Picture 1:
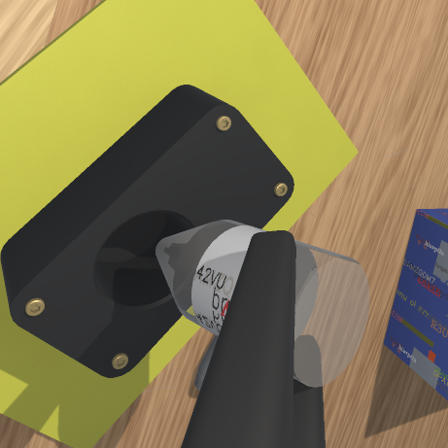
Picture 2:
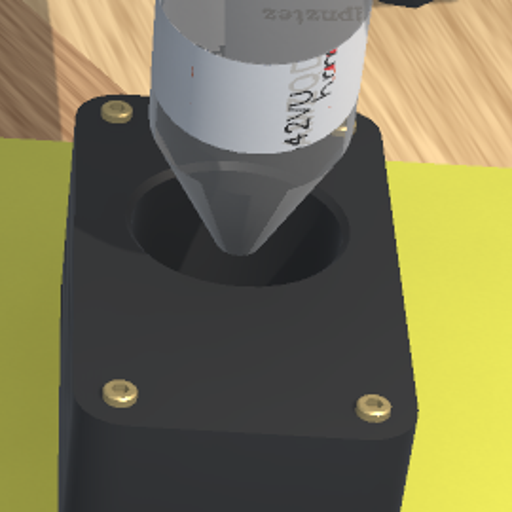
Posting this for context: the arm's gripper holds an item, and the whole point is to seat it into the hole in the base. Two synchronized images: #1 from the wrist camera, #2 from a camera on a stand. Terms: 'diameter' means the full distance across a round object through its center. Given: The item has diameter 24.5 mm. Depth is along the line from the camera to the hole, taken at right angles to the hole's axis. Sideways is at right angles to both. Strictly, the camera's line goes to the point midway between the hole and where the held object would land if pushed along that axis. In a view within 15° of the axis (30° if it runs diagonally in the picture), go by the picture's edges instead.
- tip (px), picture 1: (165, 248)
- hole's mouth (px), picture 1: (150, 260)
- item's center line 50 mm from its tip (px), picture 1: (302, 307)
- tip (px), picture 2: (238, 236)
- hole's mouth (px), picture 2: (237, 222)
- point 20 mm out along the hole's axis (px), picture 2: (255, 84)
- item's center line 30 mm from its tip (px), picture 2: (256, 69)
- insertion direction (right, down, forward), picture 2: [-0.05, 0.74, 0.67]
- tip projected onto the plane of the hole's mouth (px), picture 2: (238, 243)
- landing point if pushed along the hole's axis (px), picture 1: (164, 247)

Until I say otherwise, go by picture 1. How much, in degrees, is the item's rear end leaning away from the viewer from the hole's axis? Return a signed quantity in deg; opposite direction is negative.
0

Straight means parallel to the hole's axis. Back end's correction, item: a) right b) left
b

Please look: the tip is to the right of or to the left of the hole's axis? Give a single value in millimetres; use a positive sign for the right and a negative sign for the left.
5

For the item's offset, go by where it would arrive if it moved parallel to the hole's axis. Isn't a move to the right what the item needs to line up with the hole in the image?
No

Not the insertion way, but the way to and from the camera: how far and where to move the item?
1 mm farther from the camera

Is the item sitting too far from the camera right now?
No
